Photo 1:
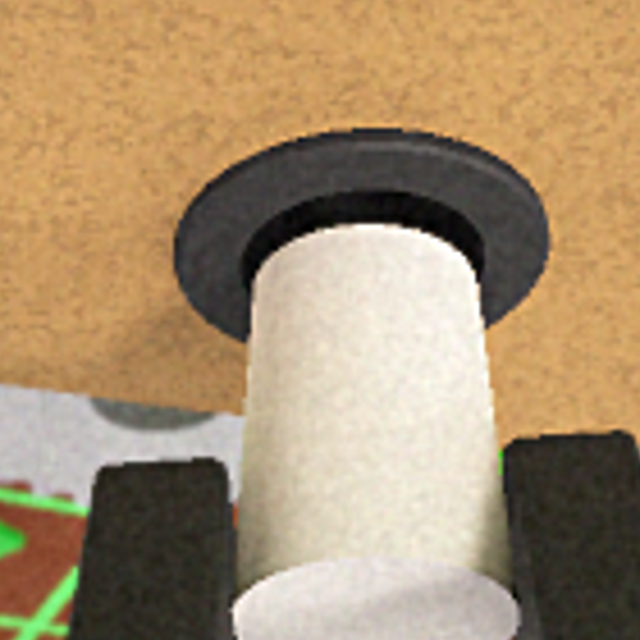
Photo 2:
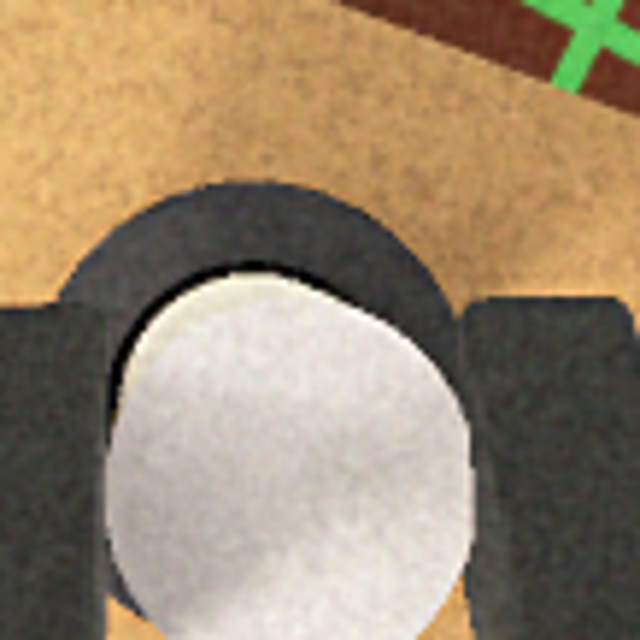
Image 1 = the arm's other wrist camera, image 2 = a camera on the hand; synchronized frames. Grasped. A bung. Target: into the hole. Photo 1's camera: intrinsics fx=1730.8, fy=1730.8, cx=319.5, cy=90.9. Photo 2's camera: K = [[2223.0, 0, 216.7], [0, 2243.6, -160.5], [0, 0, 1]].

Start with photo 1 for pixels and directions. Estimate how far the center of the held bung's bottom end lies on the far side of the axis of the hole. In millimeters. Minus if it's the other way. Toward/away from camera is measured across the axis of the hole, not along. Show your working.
Leading end at (364, 292), hole at (362, 265)
Gap along the axis ≈ 2.0 mm
Pushed straight in, it lands at (363, 267)
Its miss has a component of 2.2 px away from the camera
Scale that way ≈ 8.36 px/mm
Offset = 2.2 / 8.36 = 0.3 mm
Answer: 0.3
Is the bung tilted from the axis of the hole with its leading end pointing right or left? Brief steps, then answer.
Leading end at (364, 292)
20 mm back along its center line: (372, 562)
If it were straight, that would be at (386, 562)
The difference has a component of 13.3 px left
At about 16.37 px/mm, that's 13.3 / 16.37 = 0.8 mm
Its back end leans asin(0.8 / 20) = 2° that way, so its leading end points right
Answer: Right
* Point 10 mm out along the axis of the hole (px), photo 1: (372, 390)
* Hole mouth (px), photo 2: (252, 413)
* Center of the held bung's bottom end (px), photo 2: (253, 413)
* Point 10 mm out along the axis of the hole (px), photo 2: (258, 439)
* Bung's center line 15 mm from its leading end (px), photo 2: (275, 457)
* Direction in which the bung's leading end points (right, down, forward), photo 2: [-0.06, 0.11, 0.99]
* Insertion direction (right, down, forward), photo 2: [-0.02, 0.11, 0.99]
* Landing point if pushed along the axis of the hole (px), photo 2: (252, 408)
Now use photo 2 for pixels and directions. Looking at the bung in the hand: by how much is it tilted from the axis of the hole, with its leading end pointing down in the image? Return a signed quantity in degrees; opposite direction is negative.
0
